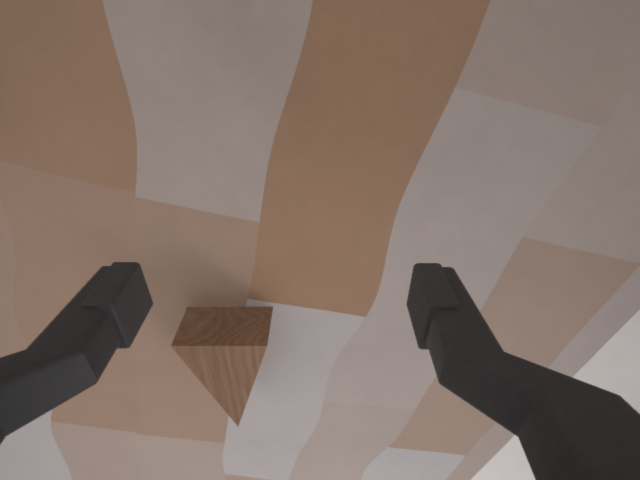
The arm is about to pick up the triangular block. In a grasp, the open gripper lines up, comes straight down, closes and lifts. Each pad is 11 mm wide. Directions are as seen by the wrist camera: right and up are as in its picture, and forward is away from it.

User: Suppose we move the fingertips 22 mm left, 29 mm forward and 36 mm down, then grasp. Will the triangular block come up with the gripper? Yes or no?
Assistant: No

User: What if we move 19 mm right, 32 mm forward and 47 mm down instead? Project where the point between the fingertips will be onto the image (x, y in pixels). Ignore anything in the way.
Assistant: [346, 411]

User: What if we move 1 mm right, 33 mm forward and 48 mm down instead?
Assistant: [291, 414]

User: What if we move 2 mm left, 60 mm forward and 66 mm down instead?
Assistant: [289, 426]

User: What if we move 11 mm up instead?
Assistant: [277, 239]

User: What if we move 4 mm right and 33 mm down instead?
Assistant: [293, 416]
